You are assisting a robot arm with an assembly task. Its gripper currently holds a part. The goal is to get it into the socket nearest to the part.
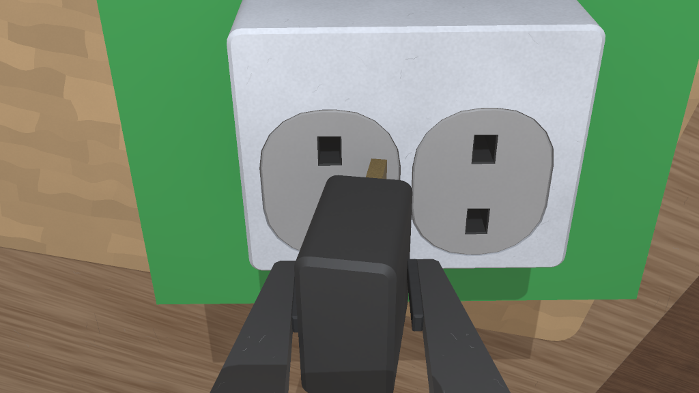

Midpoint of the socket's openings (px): (330, 188)
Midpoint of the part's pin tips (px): (378, 205)
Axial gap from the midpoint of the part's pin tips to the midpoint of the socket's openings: 2.0 mm
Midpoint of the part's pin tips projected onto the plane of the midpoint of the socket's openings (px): (378, 201)

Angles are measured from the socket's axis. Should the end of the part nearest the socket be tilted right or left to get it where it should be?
left

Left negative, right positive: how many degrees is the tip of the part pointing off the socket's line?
10.1°

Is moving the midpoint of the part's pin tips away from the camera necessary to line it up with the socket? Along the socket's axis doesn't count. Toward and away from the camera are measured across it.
No

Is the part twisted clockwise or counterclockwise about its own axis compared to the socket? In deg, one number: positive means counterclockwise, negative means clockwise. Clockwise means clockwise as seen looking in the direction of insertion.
0.0

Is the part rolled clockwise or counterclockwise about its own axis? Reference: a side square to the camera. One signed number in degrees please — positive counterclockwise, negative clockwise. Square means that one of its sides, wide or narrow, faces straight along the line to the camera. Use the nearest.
11.4
